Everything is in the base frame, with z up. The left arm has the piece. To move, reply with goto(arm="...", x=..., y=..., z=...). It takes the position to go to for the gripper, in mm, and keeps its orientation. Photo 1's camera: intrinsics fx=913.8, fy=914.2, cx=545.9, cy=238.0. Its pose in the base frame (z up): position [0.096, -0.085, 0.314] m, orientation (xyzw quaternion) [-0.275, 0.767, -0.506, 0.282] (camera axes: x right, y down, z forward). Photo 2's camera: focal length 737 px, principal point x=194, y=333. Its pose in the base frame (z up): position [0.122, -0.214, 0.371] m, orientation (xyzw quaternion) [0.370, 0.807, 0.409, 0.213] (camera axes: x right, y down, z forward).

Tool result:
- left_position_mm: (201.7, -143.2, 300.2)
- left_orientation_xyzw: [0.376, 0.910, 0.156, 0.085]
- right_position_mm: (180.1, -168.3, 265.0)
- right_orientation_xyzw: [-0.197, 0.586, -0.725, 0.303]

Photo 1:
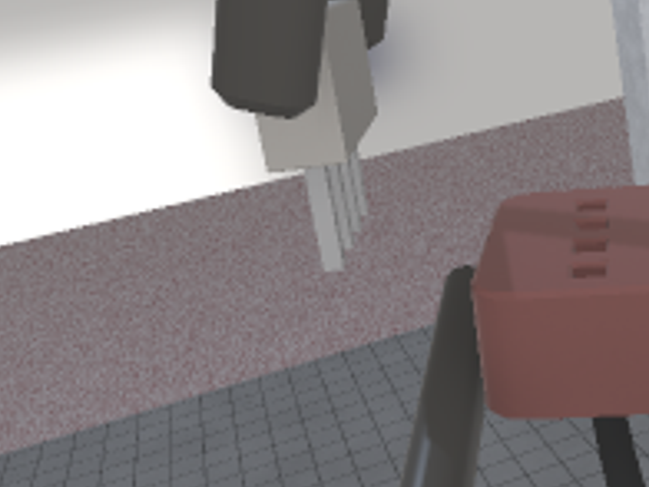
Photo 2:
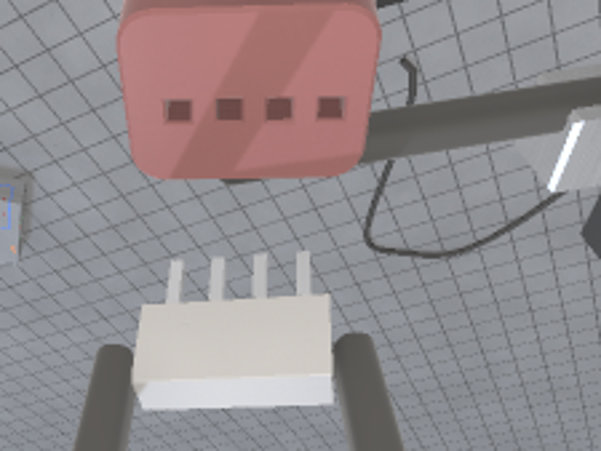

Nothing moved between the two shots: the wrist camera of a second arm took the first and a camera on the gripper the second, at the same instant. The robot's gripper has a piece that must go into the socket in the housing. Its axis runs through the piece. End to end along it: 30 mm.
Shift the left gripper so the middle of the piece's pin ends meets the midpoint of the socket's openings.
goto(arm="left", x=176.4, y=-163.2, z=297.2)
